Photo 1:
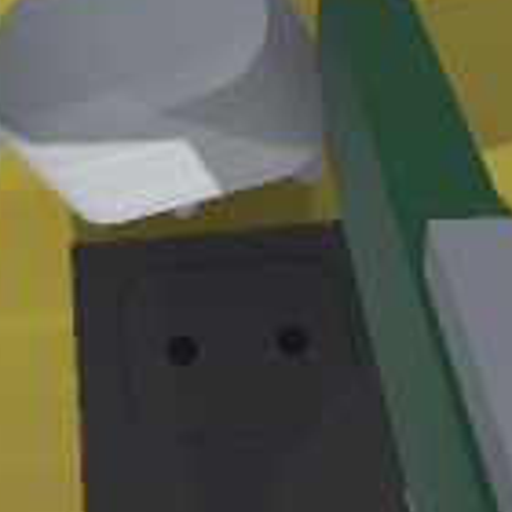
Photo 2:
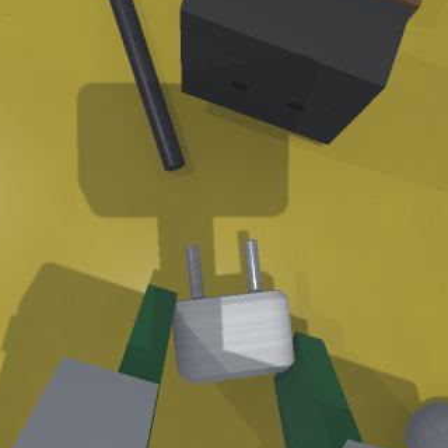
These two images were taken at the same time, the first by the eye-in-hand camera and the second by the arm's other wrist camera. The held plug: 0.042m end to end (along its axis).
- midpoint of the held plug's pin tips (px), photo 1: (246, 188)
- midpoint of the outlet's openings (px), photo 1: (237, 344)
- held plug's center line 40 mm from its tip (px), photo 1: (120, 34)
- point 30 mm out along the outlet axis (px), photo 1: (242, 254)
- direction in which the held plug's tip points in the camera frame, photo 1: [0.44, 0.57, 0.70]
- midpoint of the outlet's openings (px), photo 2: (268, 96)
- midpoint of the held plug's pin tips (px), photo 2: (221, 242)
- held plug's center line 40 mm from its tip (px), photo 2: (234, 365)
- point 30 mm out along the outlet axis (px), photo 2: (238, 187)
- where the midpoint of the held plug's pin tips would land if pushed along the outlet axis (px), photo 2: (268, 96)
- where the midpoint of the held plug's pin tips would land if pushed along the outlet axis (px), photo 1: (237, 344)
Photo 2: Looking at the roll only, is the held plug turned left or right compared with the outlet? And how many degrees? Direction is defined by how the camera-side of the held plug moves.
right, 4 degrees
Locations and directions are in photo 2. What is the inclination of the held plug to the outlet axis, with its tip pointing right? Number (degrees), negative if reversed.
-24
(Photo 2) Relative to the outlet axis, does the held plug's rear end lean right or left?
right
